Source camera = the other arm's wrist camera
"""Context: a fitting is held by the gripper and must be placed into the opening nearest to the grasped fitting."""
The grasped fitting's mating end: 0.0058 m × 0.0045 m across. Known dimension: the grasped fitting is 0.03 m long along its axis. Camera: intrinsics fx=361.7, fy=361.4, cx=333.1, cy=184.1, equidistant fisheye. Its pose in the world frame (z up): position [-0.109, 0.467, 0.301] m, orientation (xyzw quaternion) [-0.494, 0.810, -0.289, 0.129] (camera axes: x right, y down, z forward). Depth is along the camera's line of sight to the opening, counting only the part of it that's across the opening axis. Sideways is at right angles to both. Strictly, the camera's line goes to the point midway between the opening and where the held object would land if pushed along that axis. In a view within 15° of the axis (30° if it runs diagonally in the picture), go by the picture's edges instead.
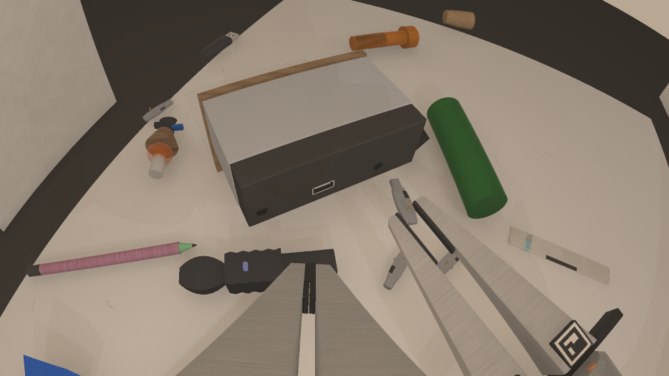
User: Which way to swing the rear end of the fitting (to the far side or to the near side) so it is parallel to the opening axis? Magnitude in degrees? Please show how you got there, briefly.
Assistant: Tip at [393, 180]
20 mm back along its center line: [405, 208]
If it were straight, that would be at [413, 206]
The difference has a component of 2.0 px to the near side
At about 0.62 px/mm, that's 2.0 / 0.62 = 3.2 mm
Its rear end leans asin(3.2 / 20) = 9° that way, so its tip points to the far side
=> far side, 9°

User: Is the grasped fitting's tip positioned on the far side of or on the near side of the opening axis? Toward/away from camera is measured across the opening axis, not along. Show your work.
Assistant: Tip at [393, 180], opening at [378, 165]
Gap along the axis ≈ 15.0 mm
Pushed straight in, it lands at [379, 162]
Its miss has a component of 2.2 px to the near side
Scale that way ≈ 0.8 px/mm
Offset = 2.2 / 0.8 = 2.8 mm
=> near side

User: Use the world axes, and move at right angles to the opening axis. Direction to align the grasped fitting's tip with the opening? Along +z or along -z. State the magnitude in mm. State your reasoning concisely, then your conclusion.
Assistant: Move right ≈ -2.0 mm, along [0.00, -0.85, 0.53]
Move to the far side ≈ 2.7 mm, along [0.00, -0.53, -0.85]
z: -2.0 × 0.53 + 2.7 × -0.85 = -3.4 mm
=> -z, 3.4 mm

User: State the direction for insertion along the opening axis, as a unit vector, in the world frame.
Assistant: [1.00, 0.00, 0.00]

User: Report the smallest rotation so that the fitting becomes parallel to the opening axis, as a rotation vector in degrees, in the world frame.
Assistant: [0, -2, 15]

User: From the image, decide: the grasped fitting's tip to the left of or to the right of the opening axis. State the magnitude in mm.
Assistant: right, 2.0 mm

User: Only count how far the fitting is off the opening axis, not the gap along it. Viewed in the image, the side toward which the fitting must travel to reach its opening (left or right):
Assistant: Left

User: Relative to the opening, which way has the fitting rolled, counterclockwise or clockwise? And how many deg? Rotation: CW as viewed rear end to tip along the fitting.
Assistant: Unclear from this view: probably between 21° clockwise and 25° counterclockwise. I'd look again from closer, or from another side.

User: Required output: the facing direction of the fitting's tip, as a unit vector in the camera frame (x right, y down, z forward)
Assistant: [-0.23, -0.77, 0.59]
